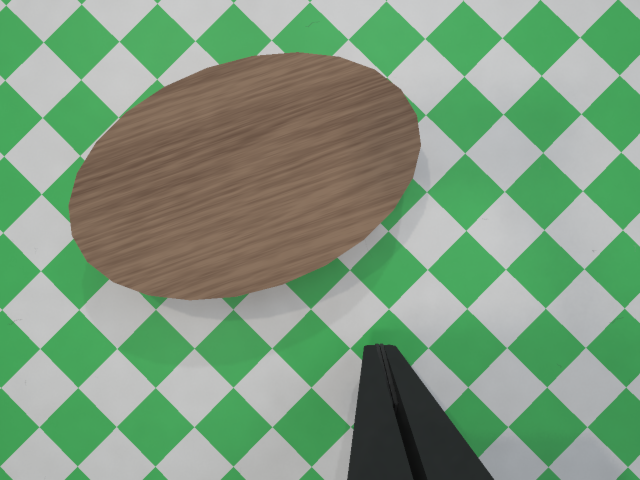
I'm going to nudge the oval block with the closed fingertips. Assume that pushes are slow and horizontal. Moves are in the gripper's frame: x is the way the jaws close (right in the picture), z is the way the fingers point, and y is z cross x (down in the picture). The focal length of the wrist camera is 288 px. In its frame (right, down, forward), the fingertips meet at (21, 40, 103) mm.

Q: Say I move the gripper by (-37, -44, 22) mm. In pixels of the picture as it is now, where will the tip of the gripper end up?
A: (273, 216)

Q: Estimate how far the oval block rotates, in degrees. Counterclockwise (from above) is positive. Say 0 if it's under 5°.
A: 0
